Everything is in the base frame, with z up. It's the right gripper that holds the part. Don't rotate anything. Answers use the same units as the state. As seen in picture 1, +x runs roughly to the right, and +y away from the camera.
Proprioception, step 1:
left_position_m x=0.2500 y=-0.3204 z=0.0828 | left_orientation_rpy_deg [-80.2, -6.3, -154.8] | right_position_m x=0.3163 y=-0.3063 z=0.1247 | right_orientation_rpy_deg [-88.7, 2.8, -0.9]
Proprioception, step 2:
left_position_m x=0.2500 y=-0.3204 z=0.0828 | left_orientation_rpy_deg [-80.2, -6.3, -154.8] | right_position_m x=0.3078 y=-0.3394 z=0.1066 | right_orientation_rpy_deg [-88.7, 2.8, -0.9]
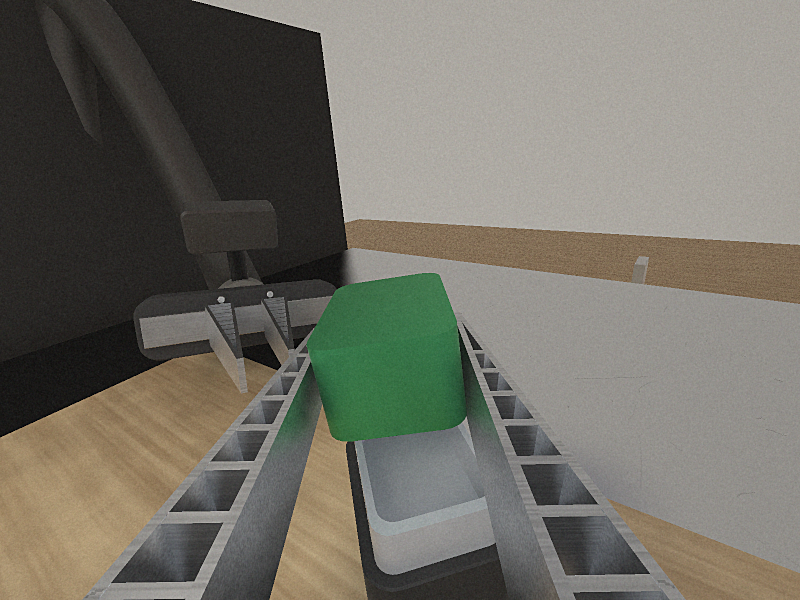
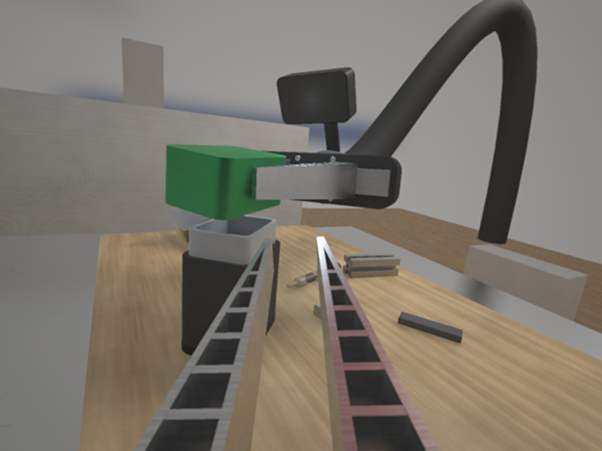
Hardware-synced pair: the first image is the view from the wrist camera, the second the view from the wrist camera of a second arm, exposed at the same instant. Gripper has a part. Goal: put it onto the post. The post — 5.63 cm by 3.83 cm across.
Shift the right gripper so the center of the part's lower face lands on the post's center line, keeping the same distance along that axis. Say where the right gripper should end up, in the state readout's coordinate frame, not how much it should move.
x=0.3119 y=-0.3552 z=0.1066
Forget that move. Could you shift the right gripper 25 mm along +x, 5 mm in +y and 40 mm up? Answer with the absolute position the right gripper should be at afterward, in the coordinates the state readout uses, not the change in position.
x=0.3328 y=-0.3344 z=0.1466
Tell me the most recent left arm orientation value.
[-80.2, -6.3, -154.8]
